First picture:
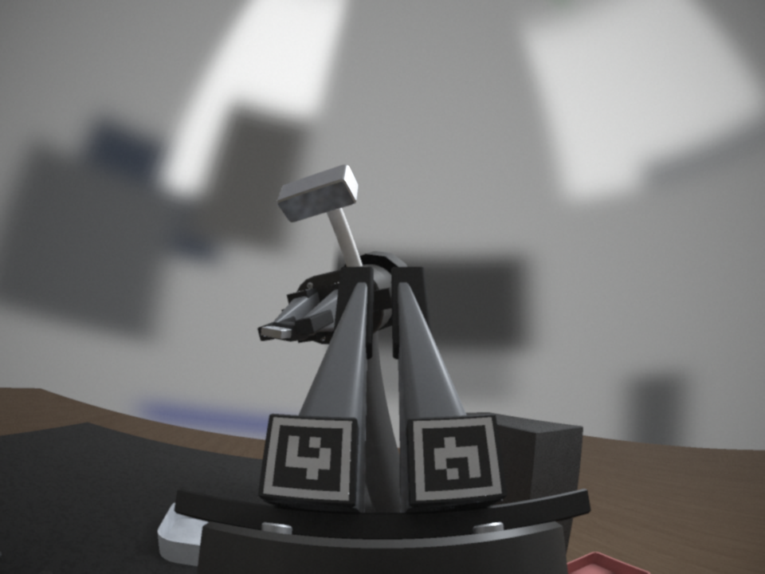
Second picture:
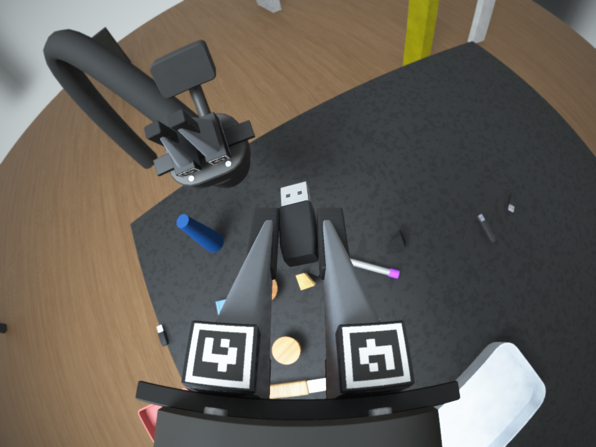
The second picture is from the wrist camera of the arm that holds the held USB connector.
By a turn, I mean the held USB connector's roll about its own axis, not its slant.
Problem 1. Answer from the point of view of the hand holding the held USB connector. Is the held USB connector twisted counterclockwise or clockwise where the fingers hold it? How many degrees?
counterclockwise, 17 deg
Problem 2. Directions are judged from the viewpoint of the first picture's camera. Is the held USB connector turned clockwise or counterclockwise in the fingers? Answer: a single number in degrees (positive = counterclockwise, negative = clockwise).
-17
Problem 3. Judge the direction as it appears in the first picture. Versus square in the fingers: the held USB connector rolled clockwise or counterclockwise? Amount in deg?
clockwise, 17 deg
